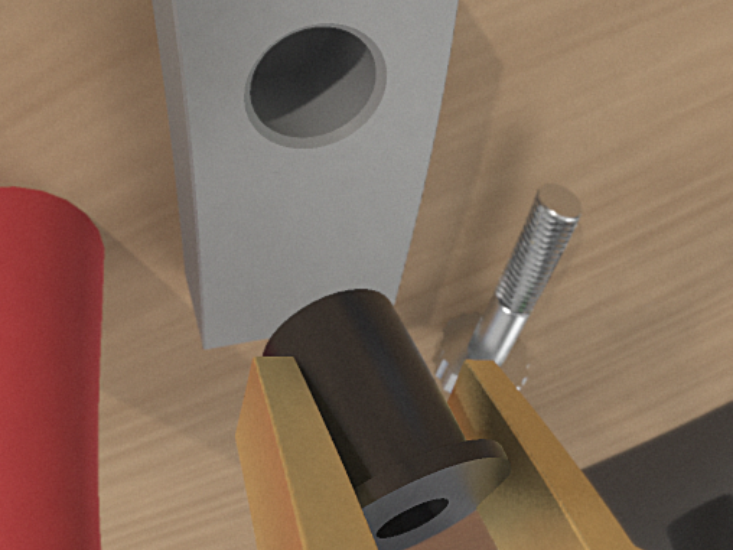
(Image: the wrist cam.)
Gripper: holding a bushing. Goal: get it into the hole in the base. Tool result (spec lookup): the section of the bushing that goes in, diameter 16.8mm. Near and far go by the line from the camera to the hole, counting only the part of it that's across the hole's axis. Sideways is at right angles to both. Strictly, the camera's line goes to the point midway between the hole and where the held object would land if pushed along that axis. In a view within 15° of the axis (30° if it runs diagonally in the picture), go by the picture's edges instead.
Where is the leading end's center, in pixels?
(329,339)
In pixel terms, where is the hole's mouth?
(317,89)
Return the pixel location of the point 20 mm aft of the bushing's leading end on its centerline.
(401,492)
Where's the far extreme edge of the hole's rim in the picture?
(337,135)
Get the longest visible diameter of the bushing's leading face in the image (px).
144 px
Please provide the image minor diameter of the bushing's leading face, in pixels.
75 px
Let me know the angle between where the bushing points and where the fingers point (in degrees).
19°
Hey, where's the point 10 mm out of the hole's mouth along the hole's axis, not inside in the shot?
(345,137)
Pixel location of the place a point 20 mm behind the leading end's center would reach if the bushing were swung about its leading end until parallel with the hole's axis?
(379,499)
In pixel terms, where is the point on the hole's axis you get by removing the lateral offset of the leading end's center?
(406,251)
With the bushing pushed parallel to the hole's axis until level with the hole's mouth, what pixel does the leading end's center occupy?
(265,174)
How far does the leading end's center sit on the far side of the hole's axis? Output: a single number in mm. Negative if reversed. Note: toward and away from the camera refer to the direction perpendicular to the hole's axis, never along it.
9.7
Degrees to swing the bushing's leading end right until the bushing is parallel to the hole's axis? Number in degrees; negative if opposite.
7
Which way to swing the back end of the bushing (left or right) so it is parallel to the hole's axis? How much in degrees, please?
left, 7°
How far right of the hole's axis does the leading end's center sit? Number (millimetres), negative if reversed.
-11.7
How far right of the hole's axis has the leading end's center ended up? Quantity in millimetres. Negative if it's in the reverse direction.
-11.7
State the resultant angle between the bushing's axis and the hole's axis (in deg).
7°
